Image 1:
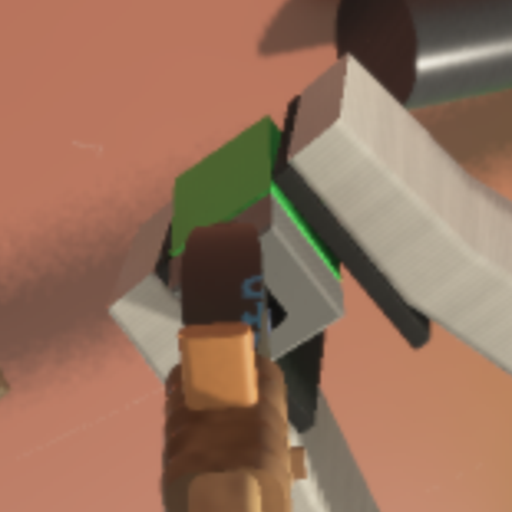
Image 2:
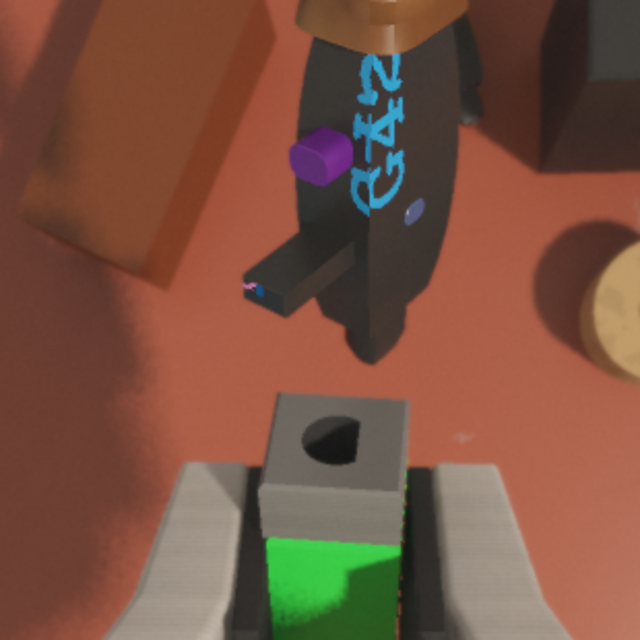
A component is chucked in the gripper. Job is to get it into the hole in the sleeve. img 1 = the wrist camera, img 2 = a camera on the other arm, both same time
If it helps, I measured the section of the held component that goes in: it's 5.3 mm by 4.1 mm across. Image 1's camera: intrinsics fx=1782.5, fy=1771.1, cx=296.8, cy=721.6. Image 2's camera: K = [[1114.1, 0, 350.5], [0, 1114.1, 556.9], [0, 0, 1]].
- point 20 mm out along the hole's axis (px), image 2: (333, 225)
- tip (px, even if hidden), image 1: (228, 240)
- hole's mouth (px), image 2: (337, 440)
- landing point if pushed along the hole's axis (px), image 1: (228, 224)
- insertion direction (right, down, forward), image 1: [-0.03, -0.67, 0.74]
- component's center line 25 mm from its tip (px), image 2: (381, 55)
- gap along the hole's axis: 2.9 mm
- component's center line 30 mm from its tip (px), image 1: (228, 432)
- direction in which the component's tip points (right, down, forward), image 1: [-0.03, -0.67, 0.74]
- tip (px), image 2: (375, 351)
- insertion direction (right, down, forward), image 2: [0.00, 0.64, 0.77]
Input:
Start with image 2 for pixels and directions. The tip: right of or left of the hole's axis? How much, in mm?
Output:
right, 3.1 mm
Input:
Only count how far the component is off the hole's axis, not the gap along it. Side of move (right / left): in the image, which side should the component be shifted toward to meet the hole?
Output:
Left
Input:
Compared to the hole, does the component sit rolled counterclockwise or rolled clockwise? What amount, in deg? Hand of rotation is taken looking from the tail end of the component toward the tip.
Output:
clockwise, 31°
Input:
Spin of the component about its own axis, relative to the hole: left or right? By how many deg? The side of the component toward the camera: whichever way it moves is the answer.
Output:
left, 31°
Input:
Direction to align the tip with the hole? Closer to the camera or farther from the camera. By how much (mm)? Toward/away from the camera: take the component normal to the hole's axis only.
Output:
closer, 7.6 mm
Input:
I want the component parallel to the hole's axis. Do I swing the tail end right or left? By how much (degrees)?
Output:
0°
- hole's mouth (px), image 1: (257, 305)
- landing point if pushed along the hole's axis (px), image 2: (374, 377)
